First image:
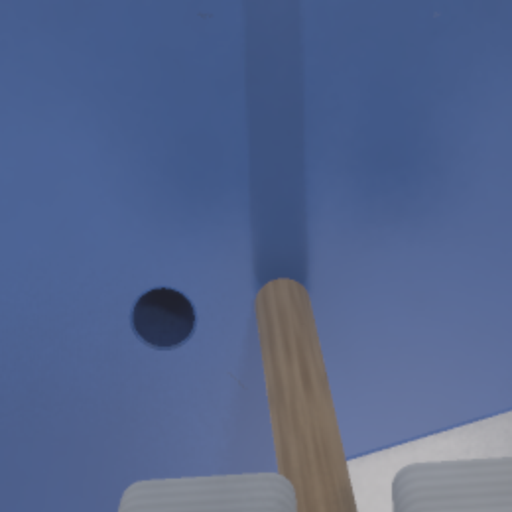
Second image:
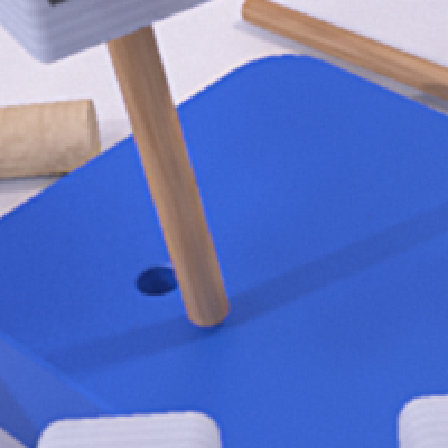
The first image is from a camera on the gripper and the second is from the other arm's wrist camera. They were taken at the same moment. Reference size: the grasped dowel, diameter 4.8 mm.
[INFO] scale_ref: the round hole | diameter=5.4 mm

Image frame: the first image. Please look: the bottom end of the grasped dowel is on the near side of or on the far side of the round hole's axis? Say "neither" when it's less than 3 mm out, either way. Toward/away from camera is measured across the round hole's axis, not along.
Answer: Near side

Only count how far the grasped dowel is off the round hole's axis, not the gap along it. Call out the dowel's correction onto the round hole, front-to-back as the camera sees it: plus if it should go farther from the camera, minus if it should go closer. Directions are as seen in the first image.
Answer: +3.6 mm

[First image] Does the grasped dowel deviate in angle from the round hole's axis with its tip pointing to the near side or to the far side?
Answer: Near side

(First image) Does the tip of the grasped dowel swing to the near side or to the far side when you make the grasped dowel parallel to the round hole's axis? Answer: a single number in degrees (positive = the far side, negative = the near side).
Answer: 5.7

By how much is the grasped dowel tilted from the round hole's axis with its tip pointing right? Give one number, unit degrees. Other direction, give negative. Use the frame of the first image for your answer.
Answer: -5.8

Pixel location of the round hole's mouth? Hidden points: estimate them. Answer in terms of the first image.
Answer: (163, 318)

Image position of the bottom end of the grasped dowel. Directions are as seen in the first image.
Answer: (282, 301)

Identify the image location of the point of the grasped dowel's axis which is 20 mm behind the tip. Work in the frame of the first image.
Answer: (301, 409)

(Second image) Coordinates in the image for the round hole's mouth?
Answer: (158, 279)

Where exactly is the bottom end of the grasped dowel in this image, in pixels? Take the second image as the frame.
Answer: (209, 312)

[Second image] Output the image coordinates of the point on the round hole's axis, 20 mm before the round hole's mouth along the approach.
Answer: (132, 142)

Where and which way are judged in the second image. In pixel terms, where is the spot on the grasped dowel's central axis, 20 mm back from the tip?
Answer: (173, 188)

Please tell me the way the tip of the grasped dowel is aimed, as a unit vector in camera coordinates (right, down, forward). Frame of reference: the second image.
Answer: [0.15, 0.71, 0.69]

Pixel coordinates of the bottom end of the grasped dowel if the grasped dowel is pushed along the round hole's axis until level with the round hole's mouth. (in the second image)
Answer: (211, 322)

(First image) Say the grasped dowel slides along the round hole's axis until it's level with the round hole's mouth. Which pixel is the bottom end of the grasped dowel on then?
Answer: (282, 296)
